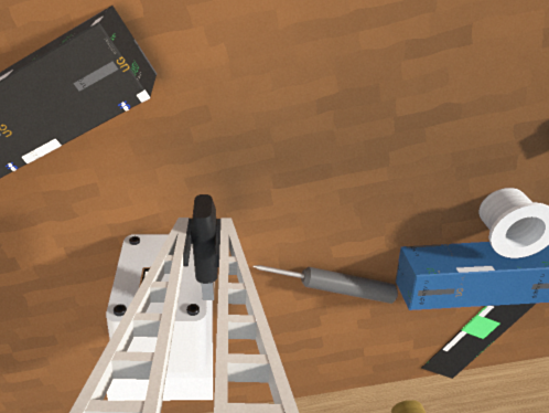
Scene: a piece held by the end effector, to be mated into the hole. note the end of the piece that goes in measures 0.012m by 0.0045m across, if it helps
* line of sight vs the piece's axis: 43.9°
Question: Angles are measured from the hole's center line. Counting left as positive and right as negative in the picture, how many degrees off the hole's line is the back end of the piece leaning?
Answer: 3.3°
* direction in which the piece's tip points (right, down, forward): [0.04, 0.86, 0.51]
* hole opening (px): [147, 277]
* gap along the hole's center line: 12.5 mm
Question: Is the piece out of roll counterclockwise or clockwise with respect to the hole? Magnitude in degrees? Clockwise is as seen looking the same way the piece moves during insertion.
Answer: 2.3° clockwise
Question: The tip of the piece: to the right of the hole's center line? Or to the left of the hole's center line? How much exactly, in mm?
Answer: 25.3 mm right
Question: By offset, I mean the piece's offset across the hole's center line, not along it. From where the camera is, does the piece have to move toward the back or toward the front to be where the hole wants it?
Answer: back
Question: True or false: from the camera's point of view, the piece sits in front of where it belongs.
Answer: True
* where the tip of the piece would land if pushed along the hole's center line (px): [209, 311]
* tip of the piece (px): [209, 289]
